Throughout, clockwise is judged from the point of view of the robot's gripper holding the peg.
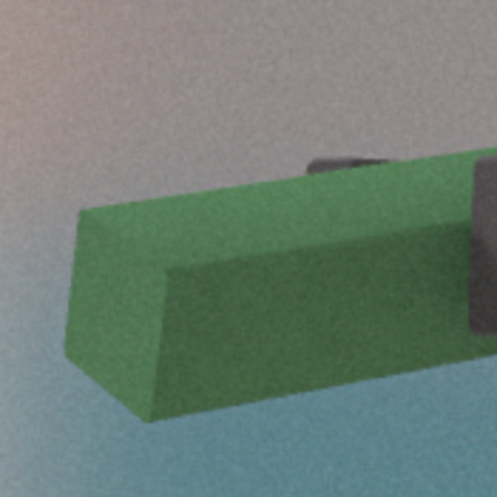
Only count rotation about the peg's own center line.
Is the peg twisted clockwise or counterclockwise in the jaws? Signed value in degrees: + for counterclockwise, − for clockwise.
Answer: 23
